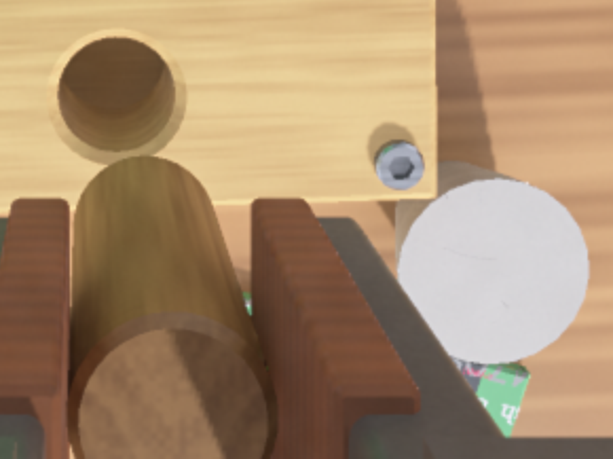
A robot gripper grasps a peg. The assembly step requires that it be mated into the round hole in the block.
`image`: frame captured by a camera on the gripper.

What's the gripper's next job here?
Tilt the peg's rear end 5 deg farther from the camera, pivoting on its tip. Shift the peg 1.2 mm left and 4.1 mm closer to the camera. Then slide it straight in.

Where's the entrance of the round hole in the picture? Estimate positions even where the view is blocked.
(116, 97)

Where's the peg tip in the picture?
(144, 224)

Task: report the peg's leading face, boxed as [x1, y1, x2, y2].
[81, 162, 206, 287]

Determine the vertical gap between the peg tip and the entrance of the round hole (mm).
33.1 mm

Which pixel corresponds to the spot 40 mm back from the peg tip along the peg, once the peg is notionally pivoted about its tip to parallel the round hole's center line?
(174, 429)

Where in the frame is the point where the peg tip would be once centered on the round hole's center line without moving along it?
(128, 189)

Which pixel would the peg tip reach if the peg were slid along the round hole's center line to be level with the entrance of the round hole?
(130, 126)
